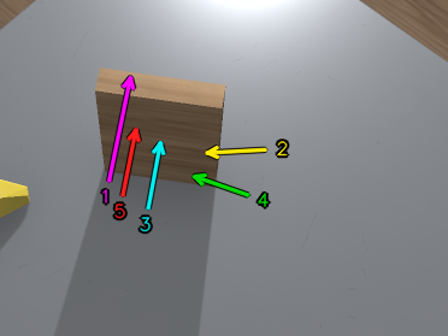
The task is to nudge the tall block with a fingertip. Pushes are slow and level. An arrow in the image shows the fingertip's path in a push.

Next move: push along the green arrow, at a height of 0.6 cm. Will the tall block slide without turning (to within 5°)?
Yes
